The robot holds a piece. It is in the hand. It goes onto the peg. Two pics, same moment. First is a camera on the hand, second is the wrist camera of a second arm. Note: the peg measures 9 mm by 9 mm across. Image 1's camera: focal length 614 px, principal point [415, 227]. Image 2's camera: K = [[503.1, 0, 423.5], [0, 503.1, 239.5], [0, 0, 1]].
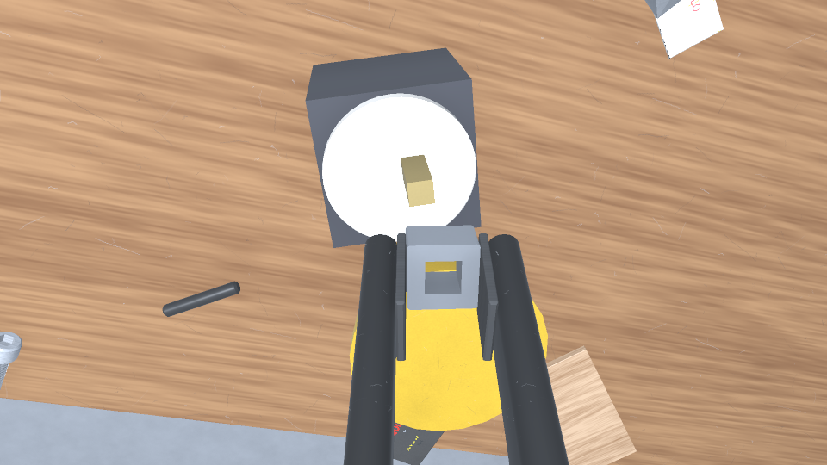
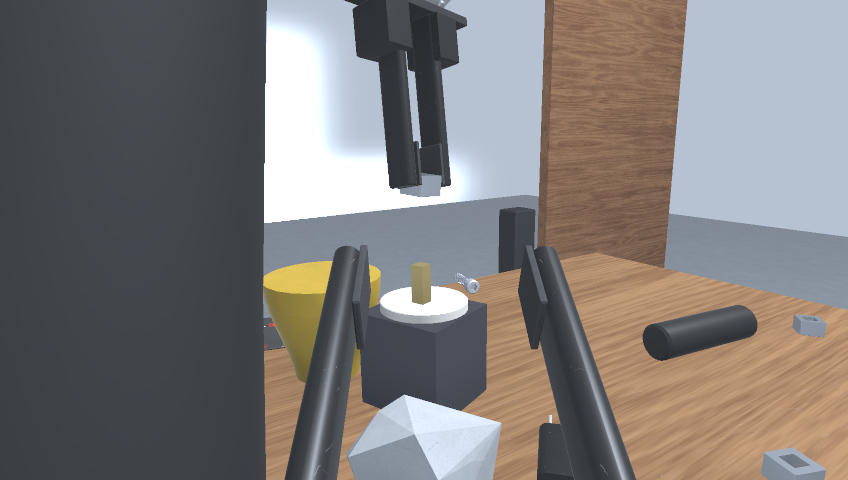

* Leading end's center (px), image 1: [439, 256]
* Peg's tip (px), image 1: [421, 193]
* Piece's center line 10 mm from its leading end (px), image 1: [442, 273]
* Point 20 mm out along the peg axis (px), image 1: [428, 218]
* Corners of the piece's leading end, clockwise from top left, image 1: [405, 226], [473, 224], [471, 285], [405, 286]
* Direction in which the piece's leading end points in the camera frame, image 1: [-0.05, -0.39, 0.92]
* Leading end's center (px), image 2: [419, 194]
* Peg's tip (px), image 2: [420, 264]
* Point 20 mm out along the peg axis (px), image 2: [420, 233]
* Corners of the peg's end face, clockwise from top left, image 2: [411, 264], [419, 261], [430, 263], [422, 266]
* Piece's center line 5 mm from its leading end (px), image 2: [420, 186]
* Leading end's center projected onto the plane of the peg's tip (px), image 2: [421, 264]
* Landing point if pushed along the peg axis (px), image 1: [421, 192]
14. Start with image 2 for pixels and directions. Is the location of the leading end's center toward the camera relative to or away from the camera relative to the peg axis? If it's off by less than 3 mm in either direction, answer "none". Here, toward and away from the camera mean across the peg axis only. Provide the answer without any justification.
none
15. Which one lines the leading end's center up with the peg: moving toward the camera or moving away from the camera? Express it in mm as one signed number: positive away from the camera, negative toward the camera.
0
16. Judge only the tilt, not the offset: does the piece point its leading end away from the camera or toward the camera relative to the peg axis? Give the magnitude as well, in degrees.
0°
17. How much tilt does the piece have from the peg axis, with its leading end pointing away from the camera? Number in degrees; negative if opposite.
0
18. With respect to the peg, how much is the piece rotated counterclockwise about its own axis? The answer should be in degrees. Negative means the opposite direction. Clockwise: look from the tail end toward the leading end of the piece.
-6
